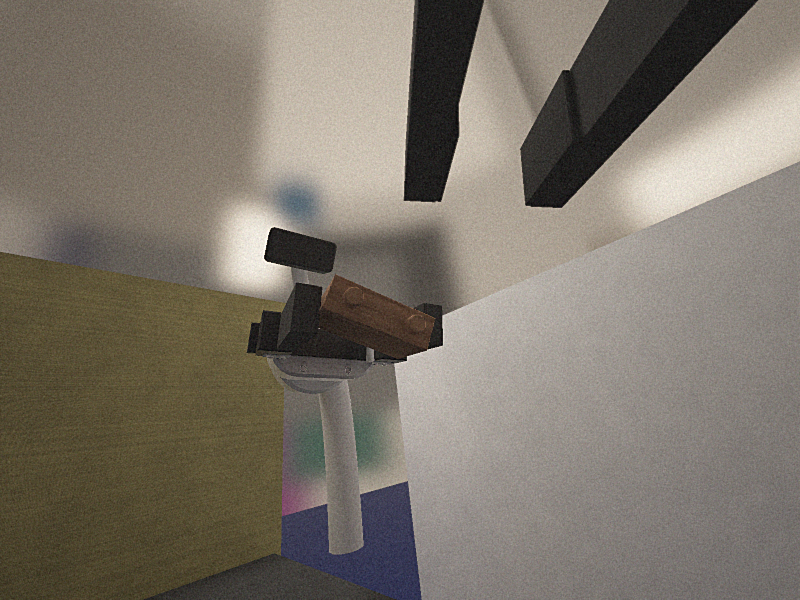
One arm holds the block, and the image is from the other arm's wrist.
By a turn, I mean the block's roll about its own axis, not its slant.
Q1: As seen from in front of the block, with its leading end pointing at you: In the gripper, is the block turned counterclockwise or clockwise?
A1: Clockwise
